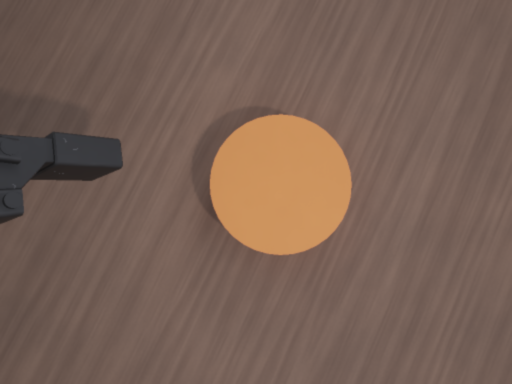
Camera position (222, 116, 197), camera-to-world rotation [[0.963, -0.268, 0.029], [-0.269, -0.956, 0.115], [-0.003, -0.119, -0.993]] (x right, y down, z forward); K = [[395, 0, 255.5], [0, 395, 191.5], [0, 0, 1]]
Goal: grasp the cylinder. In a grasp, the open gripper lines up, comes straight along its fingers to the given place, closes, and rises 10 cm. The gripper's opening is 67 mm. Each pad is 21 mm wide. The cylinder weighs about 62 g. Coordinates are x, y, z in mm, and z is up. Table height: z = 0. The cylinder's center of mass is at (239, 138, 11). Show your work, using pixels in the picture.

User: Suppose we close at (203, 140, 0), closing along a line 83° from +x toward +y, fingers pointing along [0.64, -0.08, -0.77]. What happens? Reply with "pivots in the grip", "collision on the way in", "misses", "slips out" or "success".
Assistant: Open fingertips: (198, 139) and (216, 271)
Their height above the table: 0 mm
Way in: a finger hits the table at (170, 140).
Answer: collision on the way in
